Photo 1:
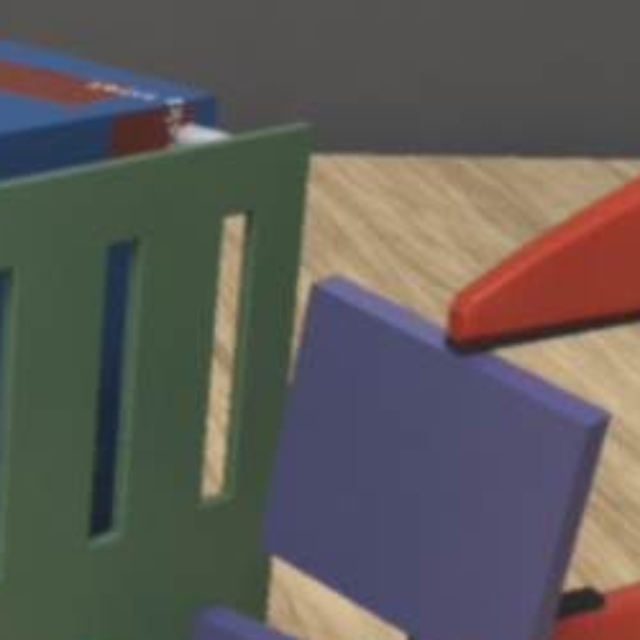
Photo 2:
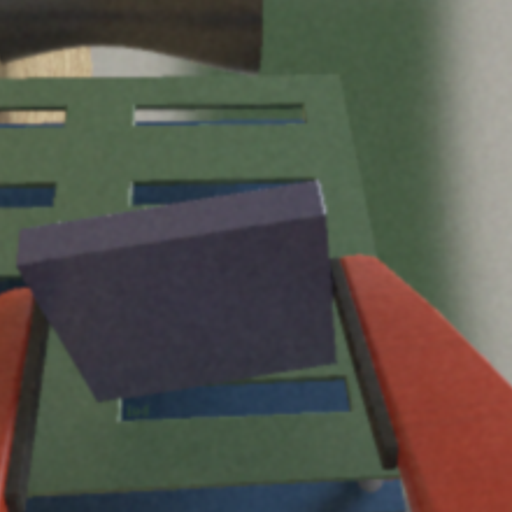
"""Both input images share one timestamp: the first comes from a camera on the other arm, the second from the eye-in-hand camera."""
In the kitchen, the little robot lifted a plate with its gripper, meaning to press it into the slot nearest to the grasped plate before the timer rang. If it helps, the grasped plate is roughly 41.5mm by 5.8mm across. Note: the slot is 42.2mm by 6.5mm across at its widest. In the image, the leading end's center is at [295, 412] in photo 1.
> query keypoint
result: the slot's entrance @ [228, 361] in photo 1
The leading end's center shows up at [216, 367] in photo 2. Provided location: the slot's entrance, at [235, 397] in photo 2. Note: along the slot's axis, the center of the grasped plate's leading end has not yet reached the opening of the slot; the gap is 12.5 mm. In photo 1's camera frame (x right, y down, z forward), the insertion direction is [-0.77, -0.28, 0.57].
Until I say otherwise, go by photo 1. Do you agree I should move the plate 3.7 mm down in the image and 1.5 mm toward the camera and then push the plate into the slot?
No. That move goes the wrong way. Swing the plate's rear end 8 deg up in the image and 4 deg toward the camera, pivoting on its leading end. Roll it 3 deg clockwise, as seen from its rear end. Shift the plate 3.7 mm up in the image and 1.5 mm toward the camera. Then guide it straight in.
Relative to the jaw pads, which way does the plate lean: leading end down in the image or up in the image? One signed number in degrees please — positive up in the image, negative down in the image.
7
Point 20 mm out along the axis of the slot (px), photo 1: [341, 399]
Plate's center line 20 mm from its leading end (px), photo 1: [408, 474]
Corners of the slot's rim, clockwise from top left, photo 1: [225, 219], [255, 212], [231, 495], [202, 505]
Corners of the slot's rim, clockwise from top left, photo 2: [121, 384], [345, 376], [351, 410], [119, 420]
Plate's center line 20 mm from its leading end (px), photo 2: [198, 312]
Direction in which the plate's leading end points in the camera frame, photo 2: [0.11, 0.71, 0.70]
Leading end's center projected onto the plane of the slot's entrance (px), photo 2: [214, 398]
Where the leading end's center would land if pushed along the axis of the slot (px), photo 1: [226, 387]
